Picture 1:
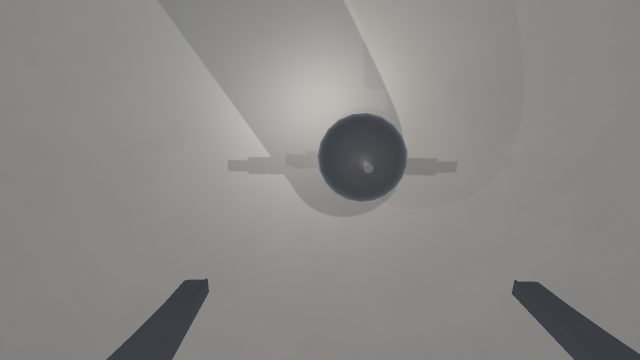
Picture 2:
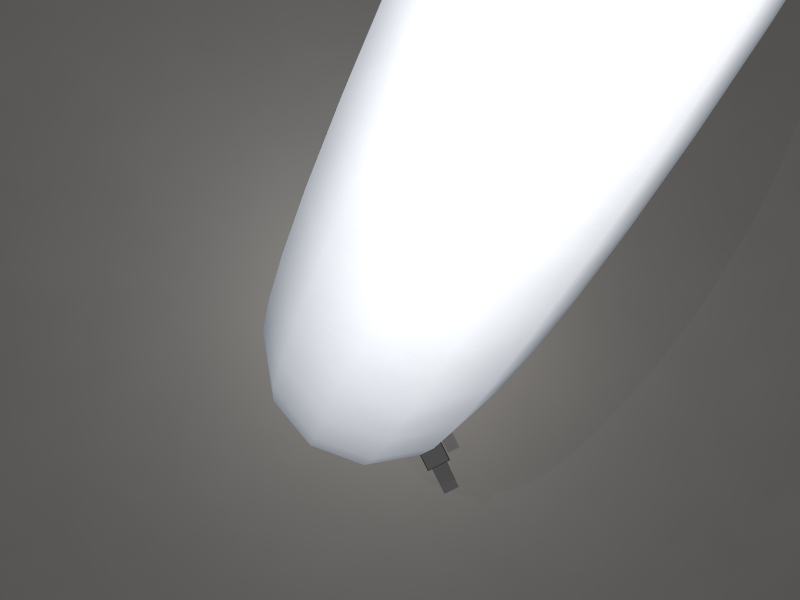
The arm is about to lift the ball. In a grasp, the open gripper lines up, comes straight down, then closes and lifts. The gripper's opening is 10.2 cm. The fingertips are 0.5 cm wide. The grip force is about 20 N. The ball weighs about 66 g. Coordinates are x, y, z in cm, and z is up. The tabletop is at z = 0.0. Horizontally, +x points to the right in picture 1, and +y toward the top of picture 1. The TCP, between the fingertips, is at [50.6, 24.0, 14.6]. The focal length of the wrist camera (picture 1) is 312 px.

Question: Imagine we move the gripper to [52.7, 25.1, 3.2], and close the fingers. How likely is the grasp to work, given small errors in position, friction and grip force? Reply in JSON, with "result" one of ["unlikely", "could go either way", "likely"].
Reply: {"result": "likely"}
